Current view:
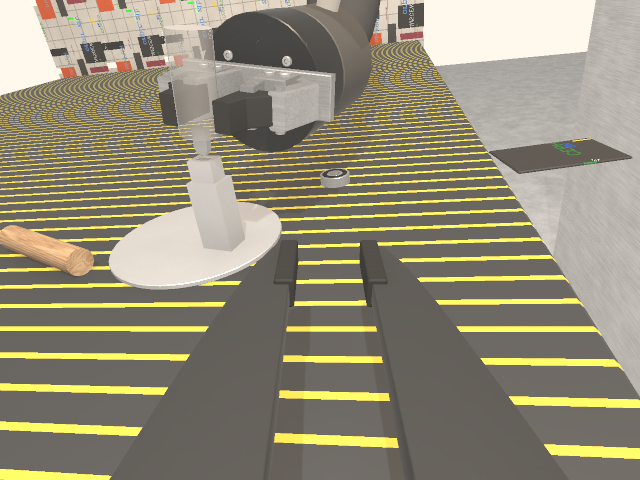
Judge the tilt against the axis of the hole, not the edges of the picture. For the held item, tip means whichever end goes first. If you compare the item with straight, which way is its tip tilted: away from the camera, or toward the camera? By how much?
Away from the camera, 5 degrees

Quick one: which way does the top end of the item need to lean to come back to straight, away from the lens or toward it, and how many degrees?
Away from the lens, 5°

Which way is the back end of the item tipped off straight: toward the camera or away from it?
The back end is tipped toward the camera.

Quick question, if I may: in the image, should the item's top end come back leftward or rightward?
It should come back 6° leftward.
